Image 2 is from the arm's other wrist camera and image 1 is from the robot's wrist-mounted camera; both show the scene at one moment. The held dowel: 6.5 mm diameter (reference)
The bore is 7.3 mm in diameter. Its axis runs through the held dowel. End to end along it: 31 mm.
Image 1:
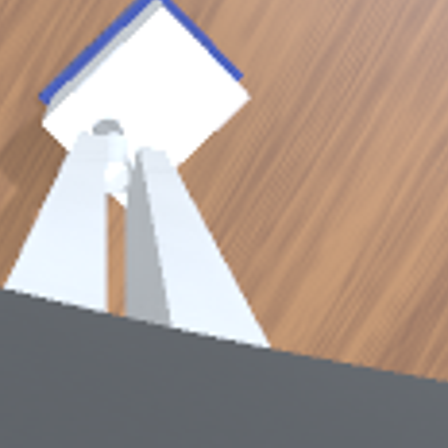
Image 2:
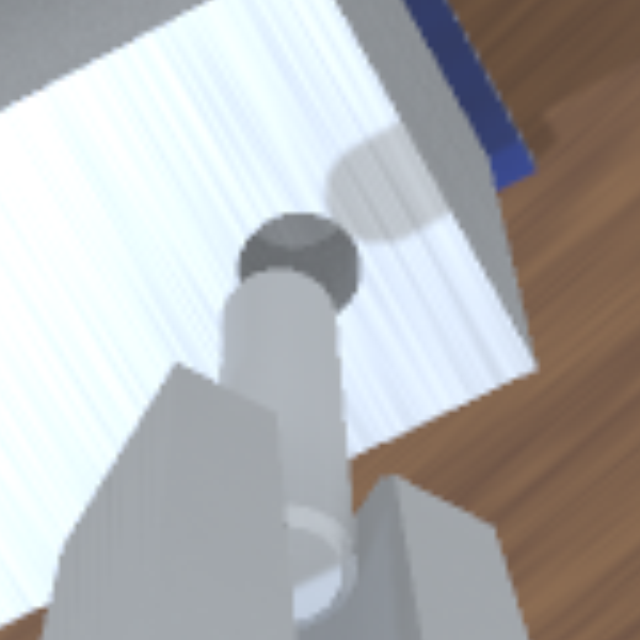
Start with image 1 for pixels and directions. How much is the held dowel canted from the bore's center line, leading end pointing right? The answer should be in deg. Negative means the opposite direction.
0
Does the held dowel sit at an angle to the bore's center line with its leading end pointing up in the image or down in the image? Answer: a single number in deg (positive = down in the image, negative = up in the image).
0
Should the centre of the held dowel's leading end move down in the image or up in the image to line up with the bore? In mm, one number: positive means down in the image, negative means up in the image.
-1
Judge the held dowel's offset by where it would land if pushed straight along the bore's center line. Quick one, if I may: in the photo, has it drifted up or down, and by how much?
Down, 1 mm
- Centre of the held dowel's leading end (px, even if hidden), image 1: [114, 145]
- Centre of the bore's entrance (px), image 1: [107, 132]
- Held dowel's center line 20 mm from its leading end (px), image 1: [114, 165]
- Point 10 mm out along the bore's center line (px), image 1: [107, 141]
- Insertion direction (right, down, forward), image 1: [0.00, -0.14, 0.99]
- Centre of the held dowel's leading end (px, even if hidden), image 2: [278, 318]
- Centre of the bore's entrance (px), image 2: [299, 270]
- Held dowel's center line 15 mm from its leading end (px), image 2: [282, 428]
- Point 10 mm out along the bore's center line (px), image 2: [303, 335]
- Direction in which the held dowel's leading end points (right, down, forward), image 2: [0.08, -0.41, 0.91]
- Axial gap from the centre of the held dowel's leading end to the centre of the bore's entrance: 11 mm
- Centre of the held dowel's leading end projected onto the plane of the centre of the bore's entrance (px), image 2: [275, 250]
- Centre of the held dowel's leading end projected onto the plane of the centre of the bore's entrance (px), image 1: [114, 136]
